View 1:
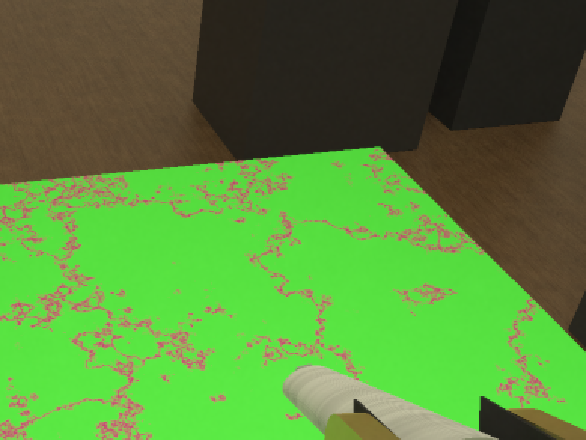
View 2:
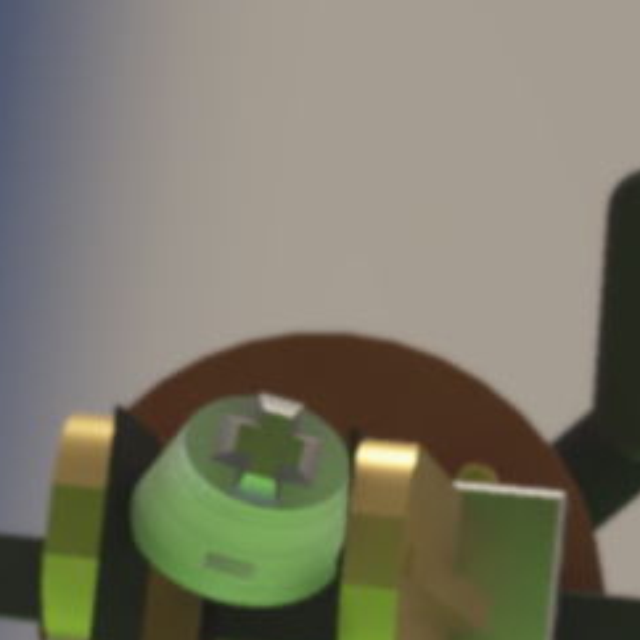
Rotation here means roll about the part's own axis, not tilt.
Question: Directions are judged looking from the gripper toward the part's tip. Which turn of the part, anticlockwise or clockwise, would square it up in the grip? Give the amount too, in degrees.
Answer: clockwise, 9.3°
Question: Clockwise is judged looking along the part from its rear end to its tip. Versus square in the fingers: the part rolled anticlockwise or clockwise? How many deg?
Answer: anticlockwise, 9.3°
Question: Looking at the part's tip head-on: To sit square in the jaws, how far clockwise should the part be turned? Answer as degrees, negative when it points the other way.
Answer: -9.3
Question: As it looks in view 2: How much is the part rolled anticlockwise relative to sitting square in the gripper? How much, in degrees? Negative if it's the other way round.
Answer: -9.3
